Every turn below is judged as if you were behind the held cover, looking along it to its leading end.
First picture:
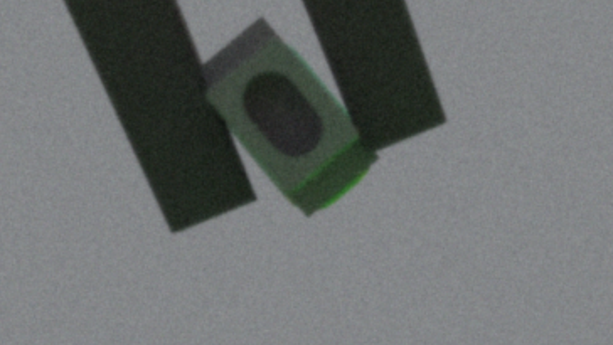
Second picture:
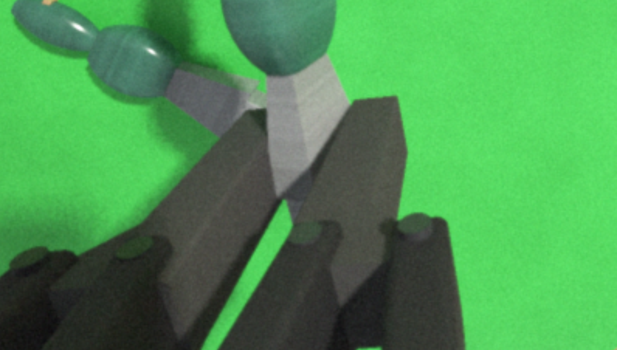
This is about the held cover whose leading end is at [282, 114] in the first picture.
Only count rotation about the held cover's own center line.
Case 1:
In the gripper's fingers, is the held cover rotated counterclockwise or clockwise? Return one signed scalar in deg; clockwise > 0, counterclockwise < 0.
18
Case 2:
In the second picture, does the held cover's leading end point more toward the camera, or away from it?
away
